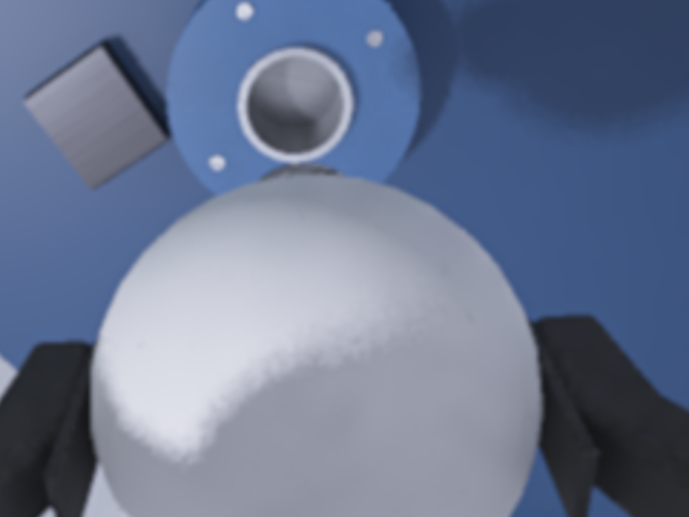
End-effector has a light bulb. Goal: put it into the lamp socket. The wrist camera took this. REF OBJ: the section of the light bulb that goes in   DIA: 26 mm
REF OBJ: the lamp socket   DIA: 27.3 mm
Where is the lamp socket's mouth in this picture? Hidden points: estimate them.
(294, 107)
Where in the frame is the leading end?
(303, 223)
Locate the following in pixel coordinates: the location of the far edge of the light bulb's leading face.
(305, 278)
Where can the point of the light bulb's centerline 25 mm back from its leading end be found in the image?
(306, 281)
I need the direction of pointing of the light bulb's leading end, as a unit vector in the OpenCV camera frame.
[0.03, -0.52, 0.86]
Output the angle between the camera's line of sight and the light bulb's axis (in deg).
23
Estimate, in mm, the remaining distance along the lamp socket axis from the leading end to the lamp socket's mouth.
Hard to tell from this far: probably 72 to 98 mm. A closer look would help.
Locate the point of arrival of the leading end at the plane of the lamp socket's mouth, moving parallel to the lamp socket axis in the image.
(297, 103)
